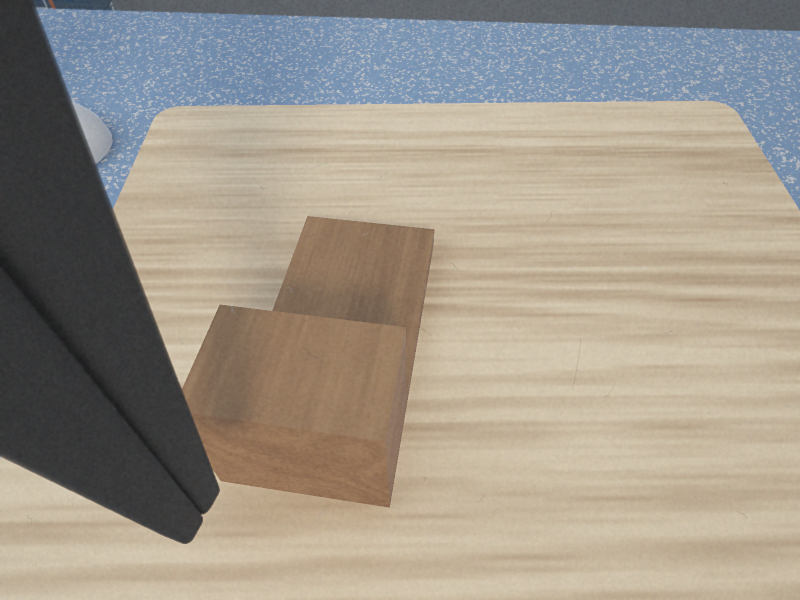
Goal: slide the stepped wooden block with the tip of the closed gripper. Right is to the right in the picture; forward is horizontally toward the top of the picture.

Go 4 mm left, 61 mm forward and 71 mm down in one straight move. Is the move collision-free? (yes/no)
no
